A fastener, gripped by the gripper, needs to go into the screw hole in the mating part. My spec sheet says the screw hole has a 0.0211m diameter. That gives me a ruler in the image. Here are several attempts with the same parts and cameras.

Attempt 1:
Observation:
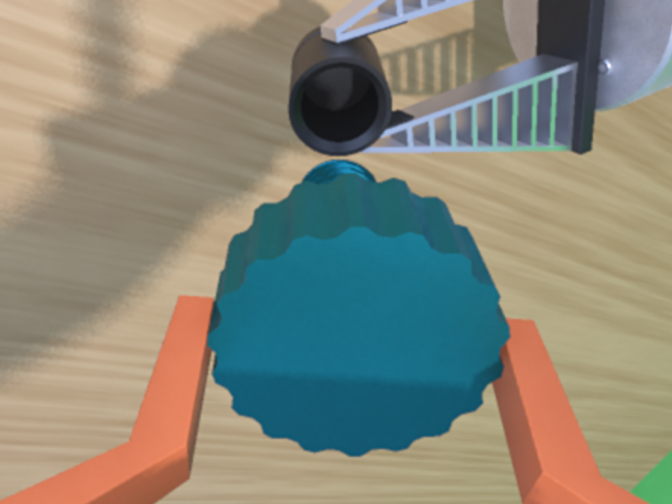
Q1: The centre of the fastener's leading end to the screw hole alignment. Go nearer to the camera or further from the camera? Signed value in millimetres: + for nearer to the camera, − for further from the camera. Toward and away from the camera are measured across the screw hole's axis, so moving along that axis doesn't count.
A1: 10.7

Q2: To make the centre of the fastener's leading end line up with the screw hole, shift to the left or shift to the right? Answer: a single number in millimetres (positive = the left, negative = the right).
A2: -2.7
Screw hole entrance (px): [340, 109]
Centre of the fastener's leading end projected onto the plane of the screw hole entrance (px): [333, 146]
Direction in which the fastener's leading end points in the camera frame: [0.03, -0.53, 0.85]
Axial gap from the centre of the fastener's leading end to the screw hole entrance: 28.2 mm

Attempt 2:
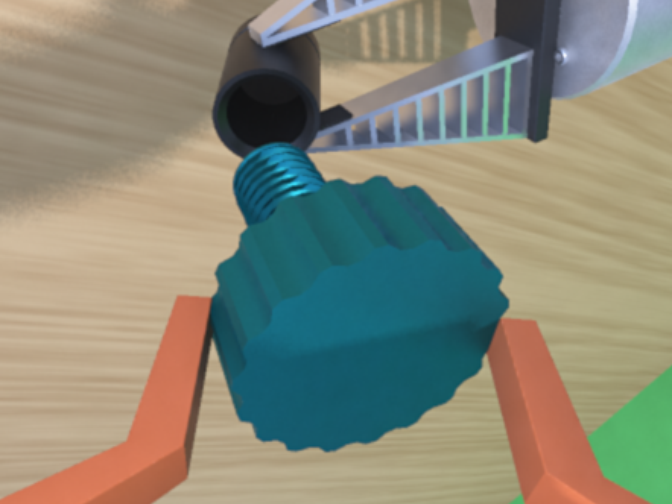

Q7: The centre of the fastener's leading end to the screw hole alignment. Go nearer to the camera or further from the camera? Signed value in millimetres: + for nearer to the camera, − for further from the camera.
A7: 1.8

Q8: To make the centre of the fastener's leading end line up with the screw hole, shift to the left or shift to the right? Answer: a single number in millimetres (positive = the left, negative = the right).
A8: 3.3
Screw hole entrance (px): [266, 119]
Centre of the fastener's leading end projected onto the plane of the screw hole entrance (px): [277, 127]
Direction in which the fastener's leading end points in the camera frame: [-0.30, -0.60, 0.74]
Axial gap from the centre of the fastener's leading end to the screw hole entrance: 23.3 mm

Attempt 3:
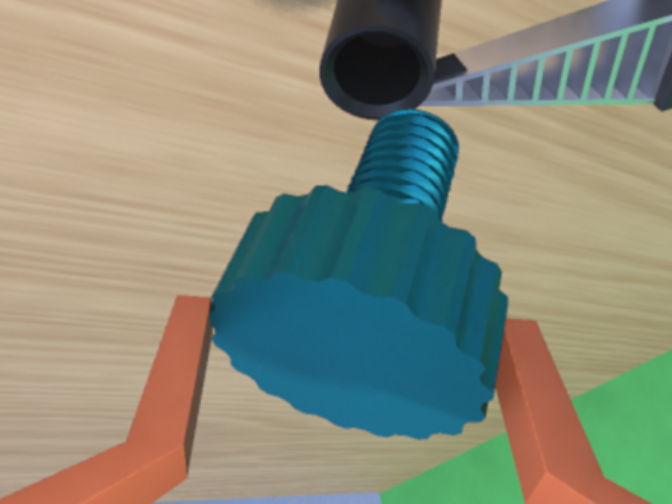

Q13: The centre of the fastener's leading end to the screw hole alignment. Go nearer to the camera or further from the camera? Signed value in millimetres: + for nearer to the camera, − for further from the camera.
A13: -0.9

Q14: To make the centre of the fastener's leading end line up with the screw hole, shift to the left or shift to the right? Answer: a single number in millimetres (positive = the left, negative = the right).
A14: 11.0
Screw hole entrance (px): [375, 76]
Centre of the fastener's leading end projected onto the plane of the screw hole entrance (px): [422, 78]
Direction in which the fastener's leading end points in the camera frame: [0.35, -0.74, 0.58]
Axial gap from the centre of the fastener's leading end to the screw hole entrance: 22.7 mm

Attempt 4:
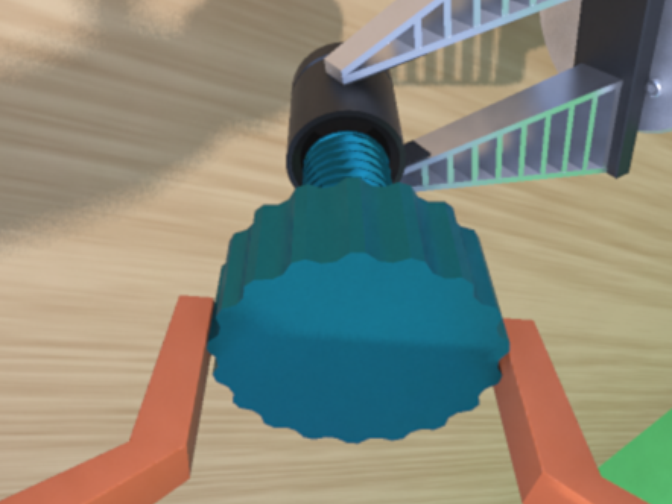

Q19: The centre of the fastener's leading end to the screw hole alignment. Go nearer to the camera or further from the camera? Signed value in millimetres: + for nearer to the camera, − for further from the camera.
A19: 0.0

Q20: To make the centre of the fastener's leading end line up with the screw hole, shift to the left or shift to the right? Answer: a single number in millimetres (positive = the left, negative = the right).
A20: 0.0
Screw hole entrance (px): [345, 163]
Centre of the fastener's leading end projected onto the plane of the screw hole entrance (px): [345, 163]
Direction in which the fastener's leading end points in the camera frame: [0.06, -0.66, 0.75]
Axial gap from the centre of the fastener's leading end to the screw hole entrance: 0.8 mm

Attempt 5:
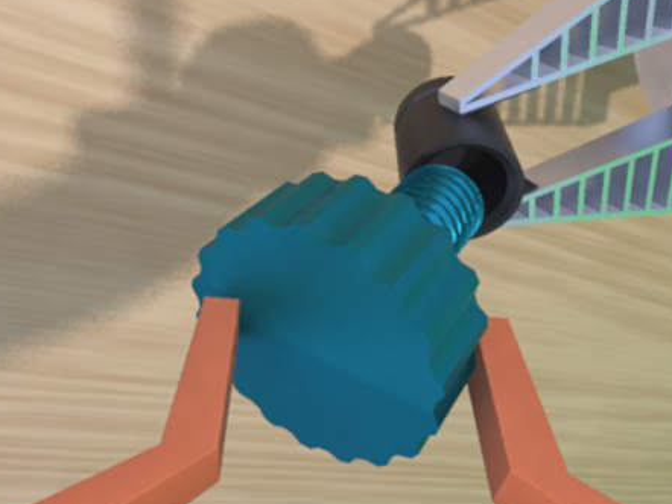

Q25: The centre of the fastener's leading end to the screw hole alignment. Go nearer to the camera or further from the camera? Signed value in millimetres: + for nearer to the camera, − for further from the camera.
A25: -2.0

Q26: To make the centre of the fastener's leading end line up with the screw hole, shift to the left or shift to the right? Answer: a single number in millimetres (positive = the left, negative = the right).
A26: -4.6
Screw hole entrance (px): [461, 192]
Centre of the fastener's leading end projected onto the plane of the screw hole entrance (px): [439, 190]
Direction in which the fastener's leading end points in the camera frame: [0.58, -0.47, 0.67]
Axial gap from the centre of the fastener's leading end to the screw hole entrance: 5.6 mm

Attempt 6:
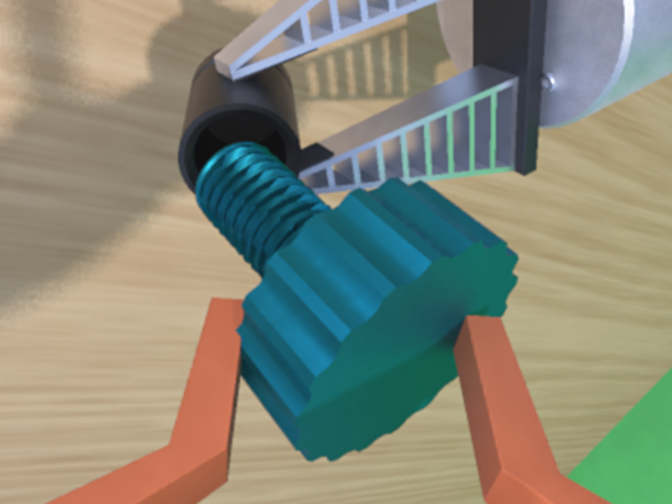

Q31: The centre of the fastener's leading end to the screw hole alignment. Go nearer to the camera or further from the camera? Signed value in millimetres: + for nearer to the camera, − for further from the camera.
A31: 1.5

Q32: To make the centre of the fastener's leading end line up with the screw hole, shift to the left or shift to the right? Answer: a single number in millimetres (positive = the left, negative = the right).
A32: -1.5
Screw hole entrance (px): [240, 161]
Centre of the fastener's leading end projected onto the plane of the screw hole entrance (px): [233, 166]
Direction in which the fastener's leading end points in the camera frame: [-0.56, -0.58, 0.59]
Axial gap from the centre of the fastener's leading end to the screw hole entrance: 5.5 mm

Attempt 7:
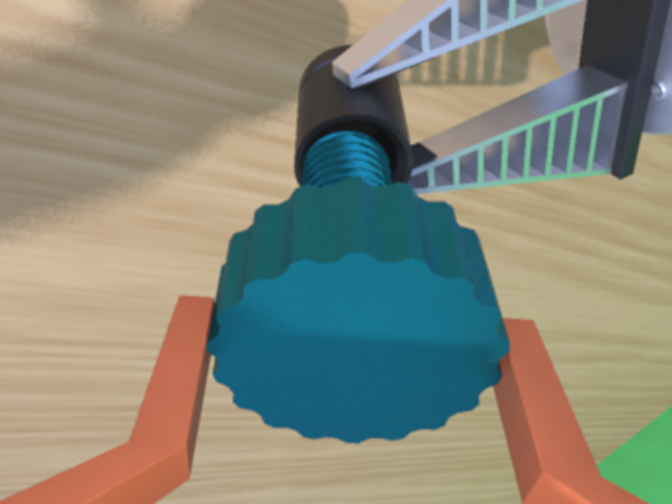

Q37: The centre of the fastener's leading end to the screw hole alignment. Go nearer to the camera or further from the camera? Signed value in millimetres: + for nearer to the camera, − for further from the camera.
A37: -1.5

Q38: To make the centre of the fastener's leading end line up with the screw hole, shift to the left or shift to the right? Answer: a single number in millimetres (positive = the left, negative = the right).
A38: -1.7
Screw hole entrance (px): [353, 167]
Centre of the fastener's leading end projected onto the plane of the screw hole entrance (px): [345, 162]
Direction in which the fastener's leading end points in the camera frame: [0.06, -0.66, 0.75]
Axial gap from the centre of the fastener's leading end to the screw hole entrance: 1.6 mm

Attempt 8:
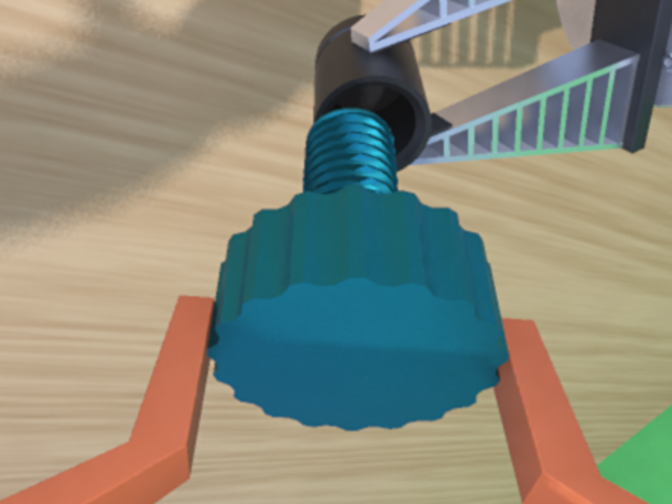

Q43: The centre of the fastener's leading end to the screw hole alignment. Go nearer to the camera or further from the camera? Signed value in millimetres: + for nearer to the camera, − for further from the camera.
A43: -3.4

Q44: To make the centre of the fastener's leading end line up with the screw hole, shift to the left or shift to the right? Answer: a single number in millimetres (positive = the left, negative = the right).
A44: -5.4
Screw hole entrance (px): [371, 130]
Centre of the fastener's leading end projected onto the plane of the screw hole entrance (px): [347, 120]
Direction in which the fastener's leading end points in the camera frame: [0.06, -0.76, 0.65]
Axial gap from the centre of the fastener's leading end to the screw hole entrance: 9.6 mm
